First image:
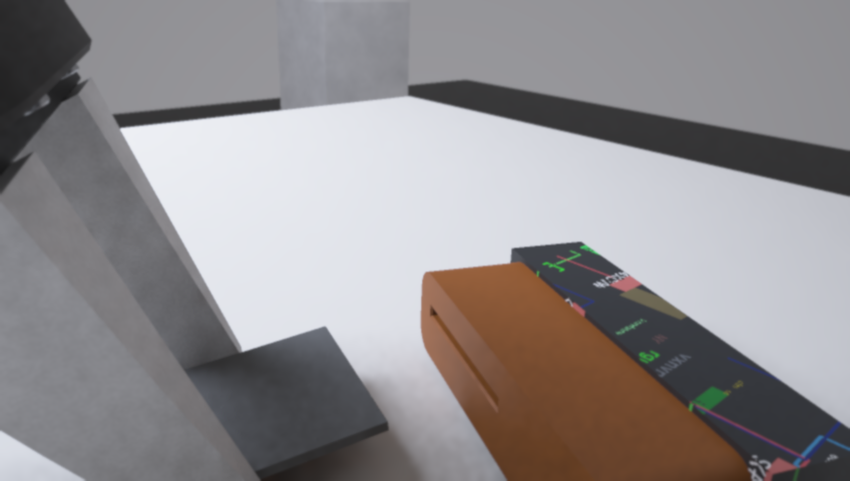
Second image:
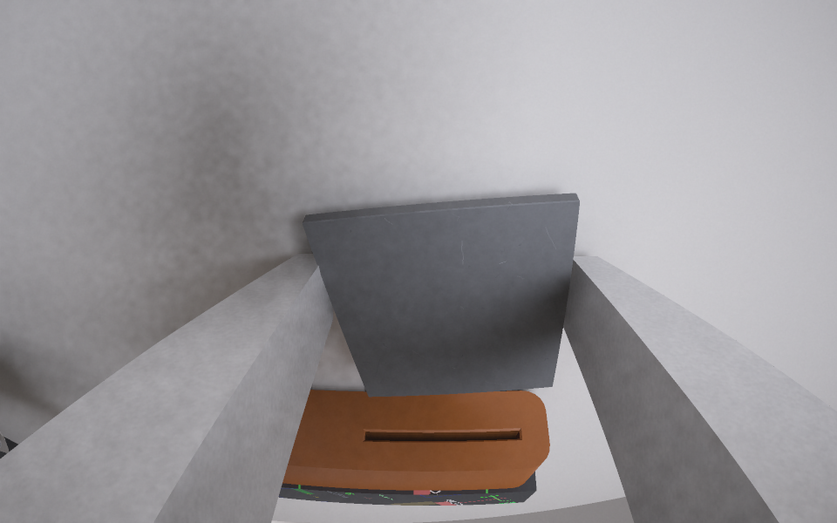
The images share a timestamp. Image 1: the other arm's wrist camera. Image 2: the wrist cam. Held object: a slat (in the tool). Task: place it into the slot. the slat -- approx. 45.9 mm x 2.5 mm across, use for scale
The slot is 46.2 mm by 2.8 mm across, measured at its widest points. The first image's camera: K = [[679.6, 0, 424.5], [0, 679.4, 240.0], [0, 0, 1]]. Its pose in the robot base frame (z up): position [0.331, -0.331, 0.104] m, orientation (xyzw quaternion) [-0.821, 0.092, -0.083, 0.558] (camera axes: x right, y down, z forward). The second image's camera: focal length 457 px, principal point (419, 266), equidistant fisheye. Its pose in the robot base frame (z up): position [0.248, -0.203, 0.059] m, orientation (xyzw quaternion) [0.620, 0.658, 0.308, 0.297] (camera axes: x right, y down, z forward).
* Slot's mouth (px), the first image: (459, 352)
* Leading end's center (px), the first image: (354, 372)
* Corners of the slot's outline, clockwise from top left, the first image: (431, 306), (497, 399), (496, 409), (430, 315)
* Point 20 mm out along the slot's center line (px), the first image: (383, 363)
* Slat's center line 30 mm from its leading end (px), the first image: (232, 413)
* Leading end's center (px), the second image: (459, 389)
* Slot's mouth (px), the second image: (442, 436)
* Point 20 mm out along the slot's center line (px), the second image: (445, 412)
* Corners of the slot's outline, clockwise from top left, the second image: (365, 430), (519, 429), (520, 438), (364, 439)
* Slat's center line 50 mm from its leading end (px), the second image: (441, 230)
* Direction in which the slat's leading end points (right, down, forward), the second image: [0.13, 0.73, 0.67]
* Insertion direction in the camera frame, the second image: [0.01, 0.63, 0.77]
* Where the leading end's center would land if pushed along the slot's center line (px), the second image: (454, 425)
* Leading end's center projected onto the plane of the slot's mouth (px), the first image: (454, 357)
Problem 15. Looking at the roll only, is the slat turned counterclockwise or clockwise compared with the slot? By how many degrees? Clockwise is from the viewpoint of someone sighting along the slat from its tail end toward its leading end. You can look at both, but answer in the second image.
Clockwise, 1°
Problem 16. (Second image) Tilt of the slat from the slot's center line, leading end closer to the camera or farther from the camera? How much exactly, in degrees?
Closer, 7°
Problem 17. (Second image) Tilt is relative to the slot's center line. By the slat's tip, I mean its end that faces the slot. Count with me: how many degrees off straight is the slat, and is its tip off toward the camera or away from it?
7 degrees, toward the camera.
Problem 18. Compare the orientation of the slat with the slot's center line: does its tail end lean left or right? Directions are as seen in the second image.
Left
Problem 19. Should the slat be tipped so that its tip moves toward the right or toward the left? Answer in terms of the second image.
Its tip should move toward the left.
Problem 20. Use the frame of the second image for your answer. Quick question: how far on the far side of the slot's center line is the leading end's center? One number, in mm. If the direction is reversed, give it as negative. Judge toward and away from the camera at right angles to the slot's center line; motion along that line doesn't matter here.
+4.0
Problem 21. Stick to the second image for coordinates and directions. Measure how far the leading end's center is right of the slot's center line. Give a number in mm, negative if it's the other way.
+2.9
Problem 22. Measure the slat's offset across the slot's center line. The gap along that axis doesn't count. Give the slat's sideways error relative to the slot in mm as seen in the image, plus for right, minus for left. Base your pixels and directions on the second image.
+2.9 mm
